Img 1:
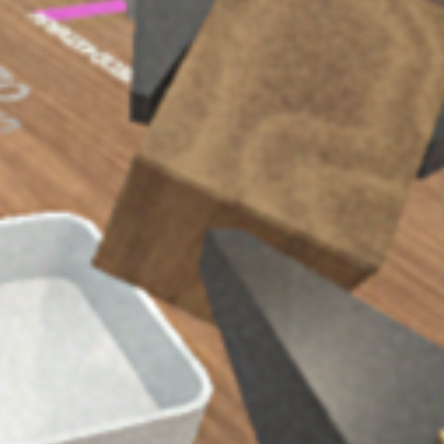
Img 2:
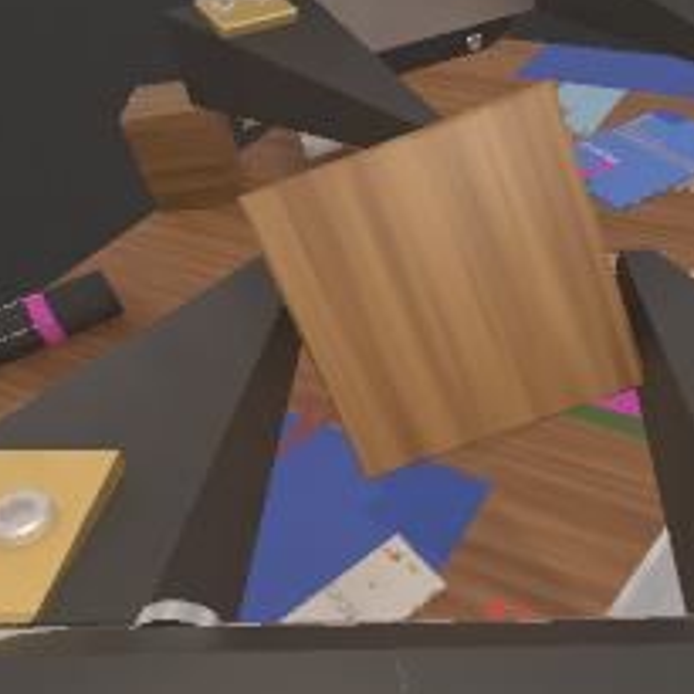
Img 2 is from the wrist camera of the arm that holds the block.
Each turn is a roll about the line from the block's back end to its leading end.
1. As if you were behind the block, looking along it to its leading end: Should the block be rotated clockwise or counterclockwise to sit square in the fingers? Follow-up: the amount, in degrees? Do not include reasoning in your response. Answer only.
20 degrees clockwise
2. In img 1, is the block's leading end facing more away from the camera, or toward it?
Toward
